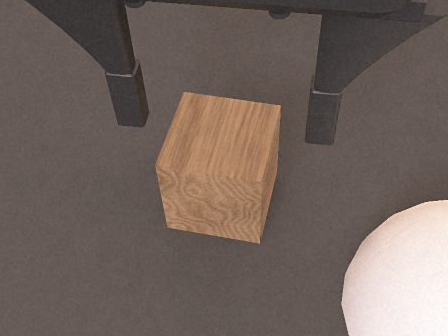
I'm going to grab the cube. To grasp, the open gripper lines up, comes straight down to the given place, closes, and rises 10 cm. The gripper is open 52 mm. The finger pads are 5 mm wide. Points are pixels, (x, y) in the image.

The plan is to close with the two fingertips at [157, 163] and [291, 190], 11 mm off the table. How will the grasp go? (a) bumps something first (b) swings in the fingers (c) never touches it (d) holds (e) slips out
d
